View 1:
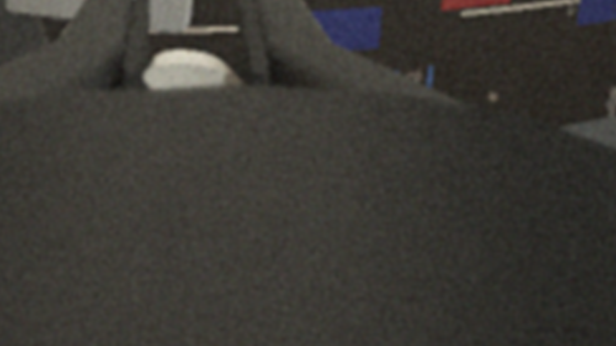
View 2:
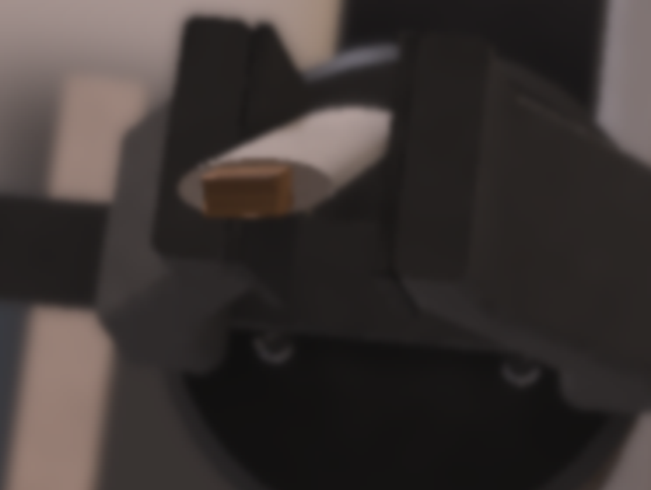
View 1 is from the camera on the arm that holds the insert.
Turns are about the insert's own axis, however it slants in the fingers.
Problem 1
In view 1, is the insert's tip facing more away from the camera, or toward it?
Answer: Away
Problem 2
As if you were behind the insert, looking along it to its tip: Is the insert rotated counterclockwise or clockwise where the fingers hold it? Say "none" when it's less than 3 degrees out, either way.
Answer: Clockwise
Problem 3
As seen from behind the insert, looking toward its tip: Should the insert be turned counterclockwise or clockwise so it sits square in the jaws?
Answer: Counterclockwise
